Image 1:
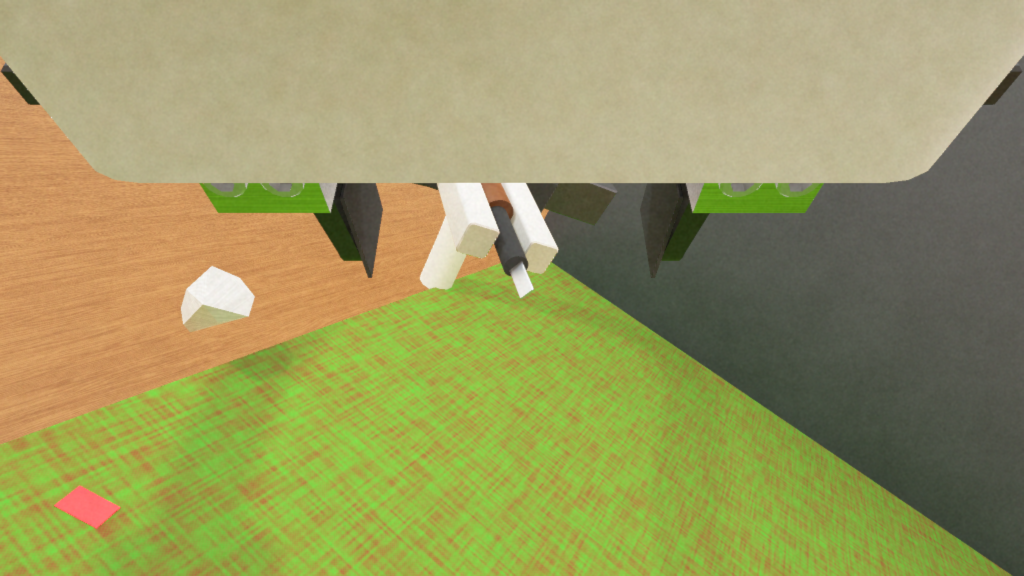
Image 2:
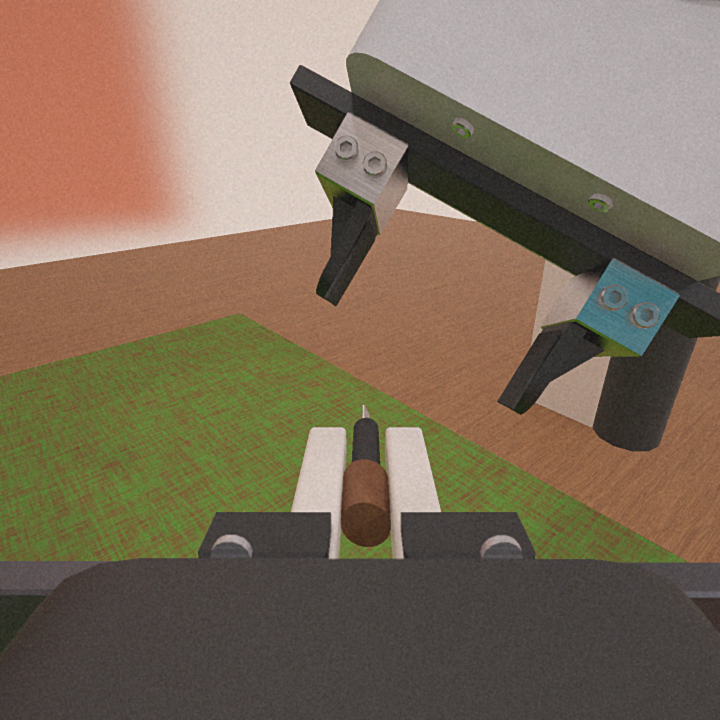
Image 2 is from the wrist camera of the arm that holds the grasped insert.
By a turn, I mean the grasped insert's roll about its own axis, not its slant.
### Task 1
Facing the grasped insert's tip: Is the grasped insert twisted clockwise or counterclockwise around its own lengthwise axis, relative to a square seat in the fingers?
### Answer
Clockwise
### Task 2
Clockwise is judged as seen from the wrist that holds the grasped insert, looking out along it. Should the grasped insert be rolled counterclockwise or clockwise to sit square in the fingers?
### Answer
Clockwise
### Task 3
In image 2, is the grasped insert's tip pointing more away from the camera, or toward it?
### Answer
Away
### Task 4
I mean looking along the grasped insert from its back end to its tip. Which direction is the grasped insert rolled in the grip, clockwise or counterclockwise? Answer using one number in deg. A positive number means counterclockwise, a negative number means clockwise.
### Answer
24
